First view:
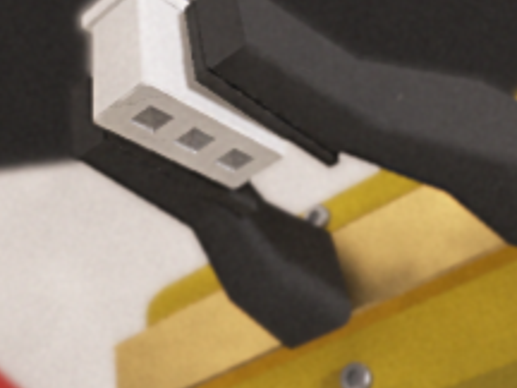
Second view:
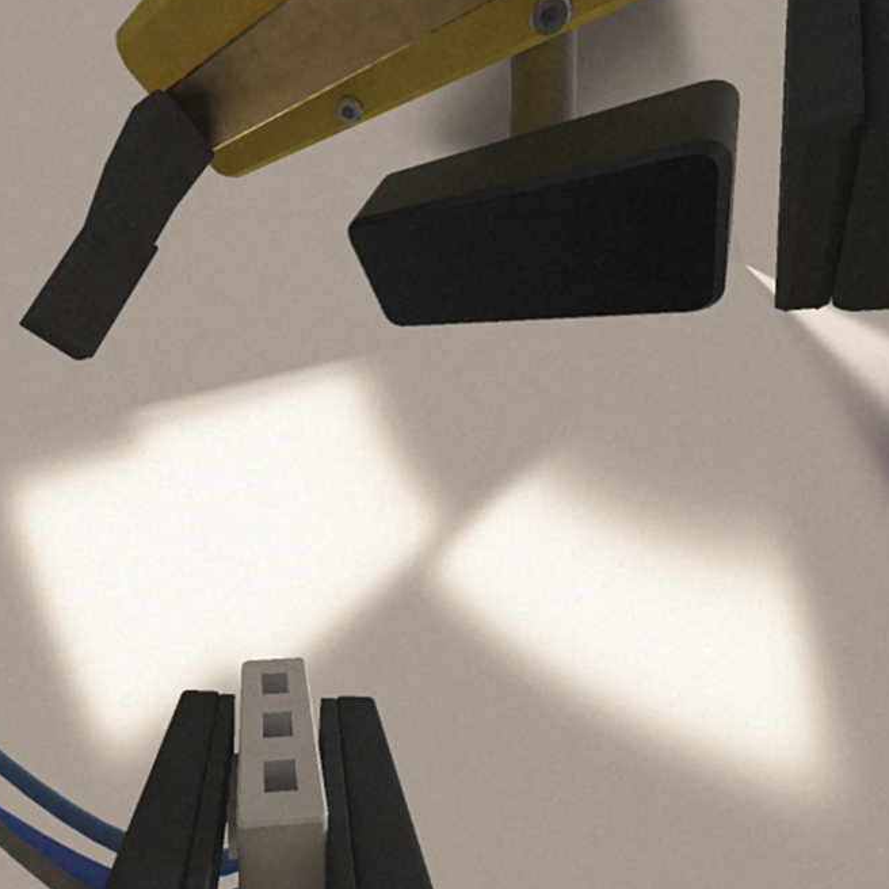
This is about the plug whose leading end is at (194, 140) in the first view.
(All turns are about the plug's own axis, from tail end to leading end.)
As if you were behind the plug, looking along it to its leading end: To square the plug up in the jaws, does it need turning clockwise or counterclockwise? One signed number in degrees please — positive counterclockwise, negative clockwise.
5

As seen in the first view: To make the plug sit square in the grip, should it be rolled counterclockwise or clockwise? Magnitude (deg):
5° clockwise
